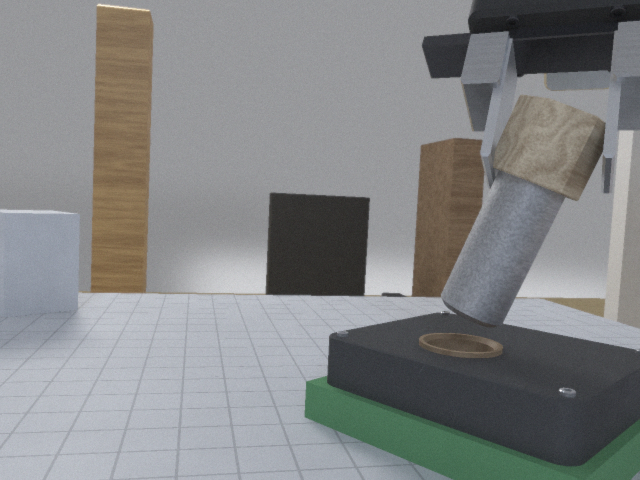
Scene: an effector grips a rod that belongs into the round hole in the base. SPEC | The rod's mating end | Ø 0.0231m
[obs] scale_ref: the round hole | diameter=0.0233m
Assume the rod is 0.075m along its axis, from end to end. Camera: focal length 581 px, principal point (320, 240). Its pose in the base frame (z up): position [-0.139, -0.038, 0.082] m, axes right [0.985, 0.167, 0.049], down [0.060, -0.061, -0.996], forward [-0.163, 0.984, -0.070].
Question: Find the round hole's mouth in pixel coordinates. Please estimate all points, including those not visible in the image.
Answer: (460, 342)

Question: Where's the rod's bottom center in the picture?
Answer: (468, 313)

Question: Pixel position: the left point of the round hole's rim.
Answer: (427, 338)

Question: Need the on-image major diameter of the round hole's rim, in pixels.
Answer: 67

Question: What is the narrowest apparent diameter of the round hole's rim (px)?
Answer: 15

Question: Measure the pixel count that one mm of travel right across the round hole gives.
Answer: 2.9

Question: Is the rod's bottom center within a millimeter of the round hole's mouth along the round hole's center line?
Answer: No

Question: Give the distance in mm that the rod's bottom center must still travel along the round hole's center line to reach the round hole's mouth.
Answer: 10.5 mm

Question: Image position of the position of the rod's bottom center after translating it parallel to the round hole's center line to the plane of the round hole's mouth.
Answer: (466, 343)

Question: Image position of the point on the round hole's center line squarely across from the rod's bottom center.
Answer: (462, 313)

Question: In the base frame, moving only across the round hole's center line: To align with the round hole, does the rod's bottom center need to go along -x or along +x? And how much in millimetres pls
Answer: 2.2 mm -x

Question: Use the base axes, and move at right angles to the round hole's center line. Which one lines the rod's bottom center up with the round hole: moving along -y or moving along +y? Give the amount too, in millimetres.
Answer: 0.5 mm +y

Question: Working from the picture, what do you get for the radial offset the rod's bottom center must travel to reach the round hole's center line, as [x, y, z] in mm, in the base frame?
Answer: [-2.2, 0.5, 0.0]

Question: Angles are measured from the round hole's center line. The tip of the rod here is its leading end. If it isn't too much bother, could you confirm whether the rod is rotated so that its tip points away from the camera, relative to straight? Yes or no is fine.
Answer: Yes

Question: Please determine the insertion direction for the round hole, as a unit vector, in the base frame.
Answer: [0.00, 0.00, -1.00]

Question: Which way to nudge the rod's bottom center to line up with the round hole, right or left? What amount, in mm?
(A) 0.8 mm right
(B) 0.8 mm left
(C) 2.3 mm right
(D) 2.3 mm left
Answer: D

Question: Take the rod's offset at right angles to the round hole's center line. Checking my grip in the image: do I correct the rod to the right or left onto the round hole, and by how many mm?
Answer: Left, 2.3 mm
